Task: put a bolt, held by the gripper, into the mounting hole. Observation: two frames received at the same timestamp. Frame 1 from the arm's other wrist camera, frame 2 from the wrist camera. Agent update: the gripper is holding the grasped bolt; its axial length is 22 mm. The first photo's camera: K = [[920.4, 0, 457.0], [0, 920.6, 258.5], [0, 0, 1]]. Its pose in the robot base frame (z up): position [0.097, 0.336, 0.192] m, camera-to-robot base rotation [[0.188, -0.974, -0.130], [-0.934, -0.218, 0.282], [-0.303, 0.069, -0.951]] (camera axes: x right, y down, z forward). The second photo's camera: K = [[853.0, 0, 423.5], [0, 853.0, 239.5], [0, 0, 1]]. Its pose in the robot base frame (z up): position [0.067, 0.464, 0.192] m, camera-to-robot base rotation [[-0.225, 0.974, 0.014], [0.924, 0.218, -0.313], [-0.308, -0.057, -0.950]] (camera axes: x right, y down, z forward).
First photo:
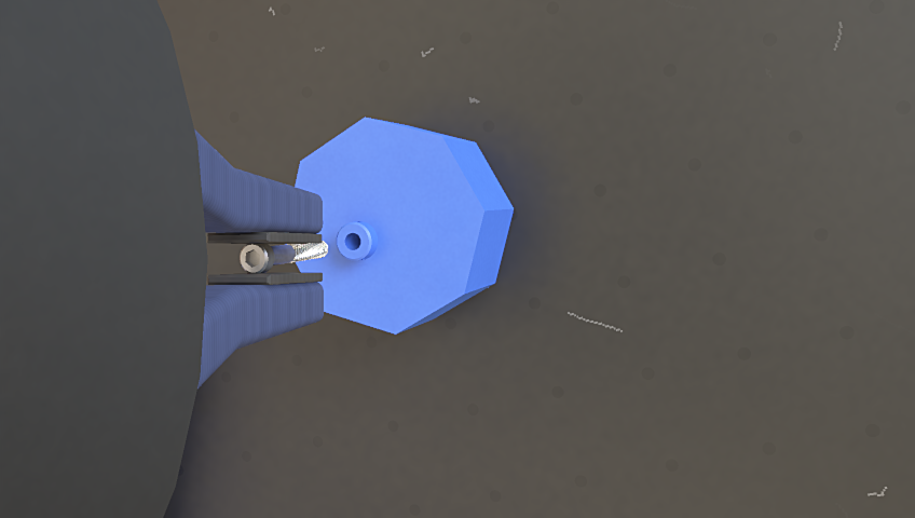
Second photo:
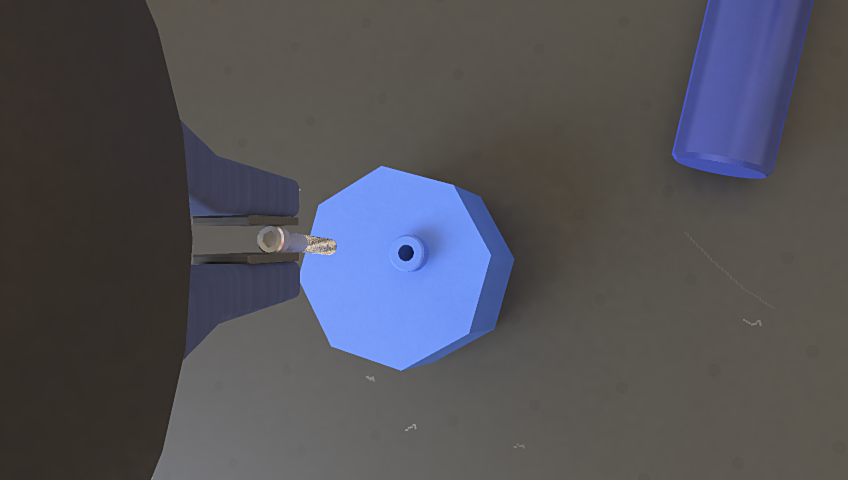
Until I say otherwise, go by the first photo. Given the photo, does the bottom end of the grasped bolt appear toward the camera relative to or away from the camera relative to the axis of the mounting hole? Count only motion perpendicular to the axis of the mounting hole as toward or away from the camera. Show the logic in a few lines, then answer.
The first photo: tip at (320, 248), mounting hole at (352, 241)
The second photo: tip at (329, 246), mounting hole at (406, 252)
Let g be the gap along the axis, d the offset away from the first photo's camera, and s the offset downward in the first photo
s ≈ 0.6 mm
In the first photo it looks 5.5 mm out along the axis: 0.41 g + 0.91 d = 5.5
In the second photo it looks 13.7 mm out along the axis: 0.33 g - 0.92 d + 0.21 s = 13.7
Solving: g = 25.7 mm, d = -5.5 mm
So: toward
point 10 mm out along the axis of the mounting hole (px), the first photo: (330, 244)
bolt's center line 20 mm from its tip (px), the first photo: (260, 257)
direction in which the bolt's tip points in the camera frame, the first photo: [0.30, -0.07, 0.95]
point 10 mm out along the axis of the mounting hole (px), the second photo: (389, 250)
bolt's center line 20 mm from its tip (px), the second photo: (276, 240)
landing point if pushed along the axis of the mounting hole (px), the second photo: (380, 253)
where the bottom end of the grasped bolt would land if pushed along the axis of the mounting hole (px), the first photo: (379, 241)
